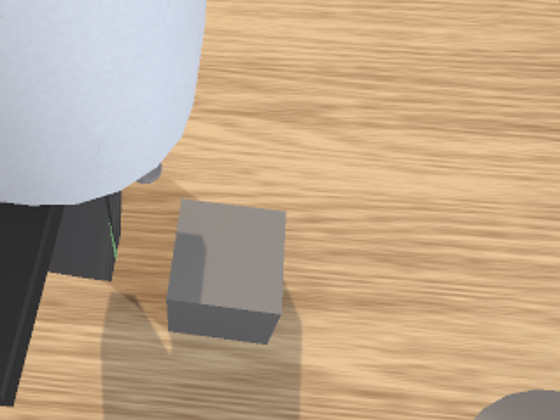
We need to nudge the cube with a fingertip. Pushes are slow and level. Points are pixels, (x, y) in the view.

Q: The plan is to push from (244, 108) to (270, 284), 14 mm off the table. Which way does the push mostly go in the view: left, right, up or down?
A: down

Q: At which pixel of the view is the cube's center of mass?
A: (225, 273)

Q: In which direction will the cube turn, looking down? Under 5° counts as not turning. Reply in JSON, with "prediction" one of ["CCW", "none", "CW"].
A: {"prediction": "CW"}
